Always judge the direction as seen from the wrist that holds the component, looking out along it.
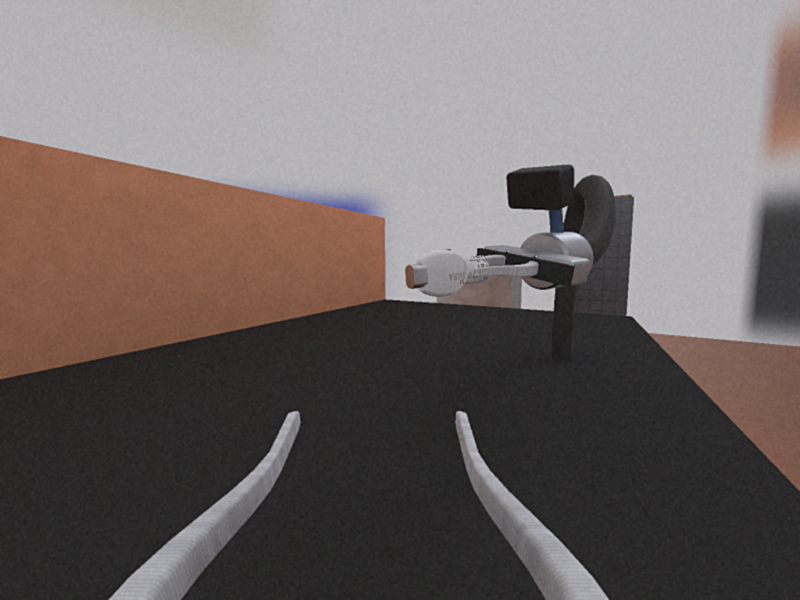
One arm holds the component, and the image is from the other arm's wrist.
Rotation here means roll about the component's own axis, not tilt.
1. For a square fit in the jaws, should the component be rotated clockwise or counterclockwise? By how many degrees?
Counterclockwise, 11 deg
